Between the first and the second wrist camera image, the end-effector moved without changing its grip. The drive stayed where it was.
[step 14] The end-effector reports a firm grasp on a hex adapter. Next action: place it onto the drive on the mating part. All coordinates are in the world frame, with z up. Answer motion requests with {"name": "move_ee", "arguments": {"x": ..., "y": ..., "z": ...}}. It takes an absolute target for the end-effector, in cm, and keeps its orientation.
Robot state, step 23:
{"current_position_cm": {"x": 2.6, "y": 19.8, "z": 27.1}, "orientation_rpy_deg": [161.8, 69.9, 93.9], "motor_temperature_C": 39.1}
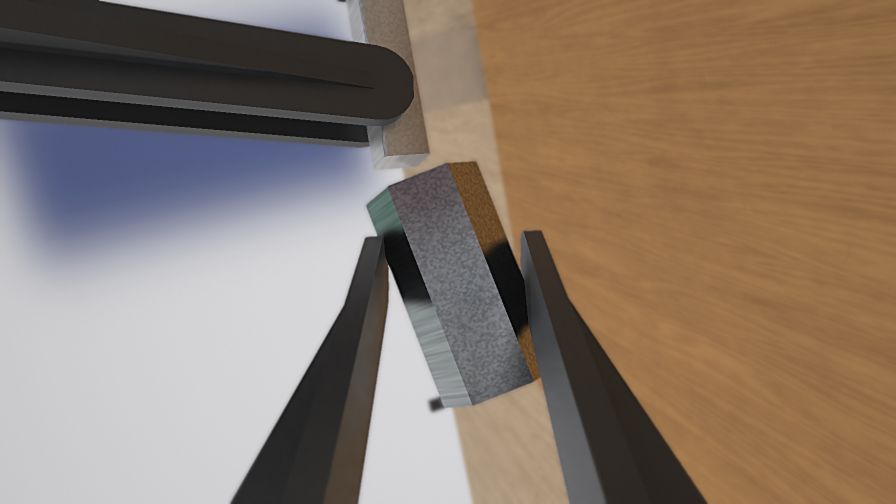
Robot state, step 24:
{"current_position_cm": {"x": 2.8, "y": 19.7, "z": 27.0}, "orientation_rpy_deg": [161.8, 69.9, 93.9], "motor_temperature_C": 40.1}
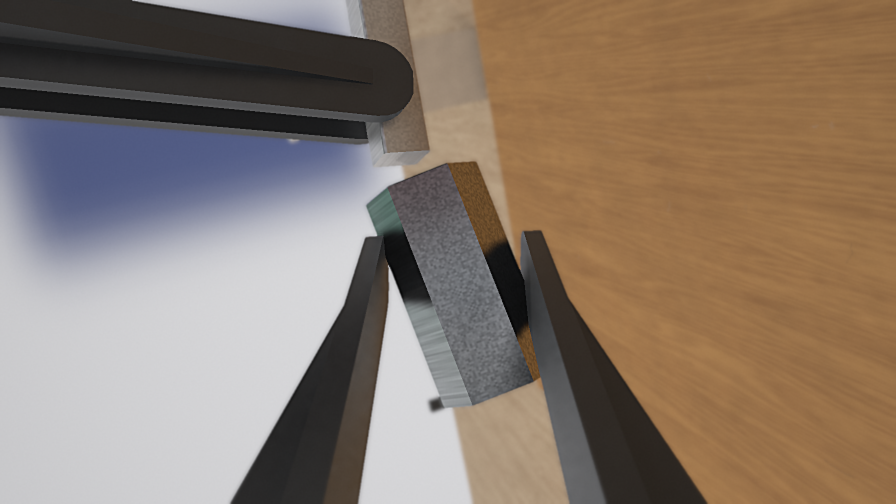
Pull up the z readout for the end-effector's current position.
27.0 cm

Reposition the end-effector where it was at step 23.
{"name": "move_ee", "arguments": {"x": 2.6, "y": 19.8, "z": 27.1}}
